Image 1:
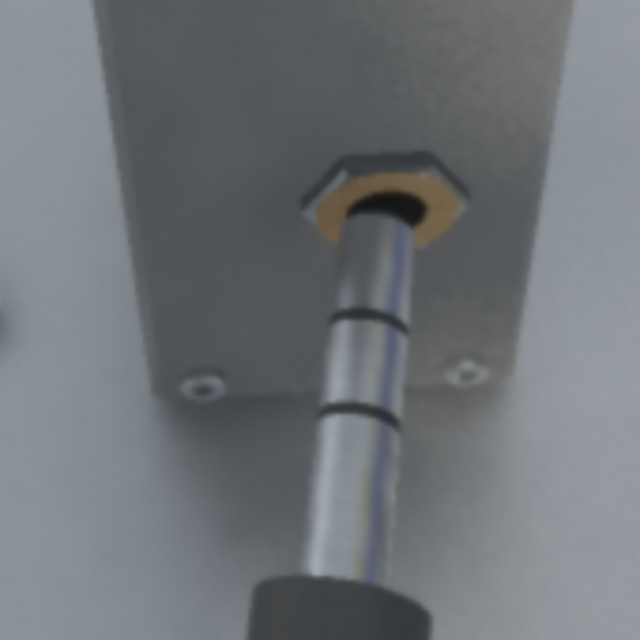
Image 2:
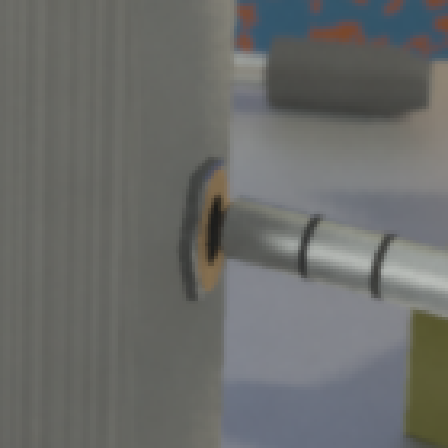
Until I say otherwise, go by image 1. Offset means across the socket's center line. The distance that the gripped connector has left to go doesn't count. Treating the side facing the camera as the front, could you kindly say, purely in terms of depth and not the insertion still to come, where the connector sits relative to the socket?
In front of it
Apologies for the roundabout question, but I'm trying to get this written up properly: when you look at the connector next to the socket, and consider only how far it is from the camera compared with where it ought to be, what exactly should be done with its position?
Move it farther from the camera
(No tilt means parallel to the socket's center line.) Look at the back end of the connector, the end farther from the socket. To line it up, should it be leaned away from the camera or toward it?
Toward it
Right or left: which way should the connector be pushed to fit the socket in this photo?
It should be pushed to the right.
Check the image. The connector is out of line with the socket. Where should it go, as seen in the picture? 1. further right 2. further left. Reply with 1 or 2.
1
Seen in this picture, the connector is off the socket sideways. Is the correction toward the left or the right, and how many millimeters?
Toward the right, 1 mm
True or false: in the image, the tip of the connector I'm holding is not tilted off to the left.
True
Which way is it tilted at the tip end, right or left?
right
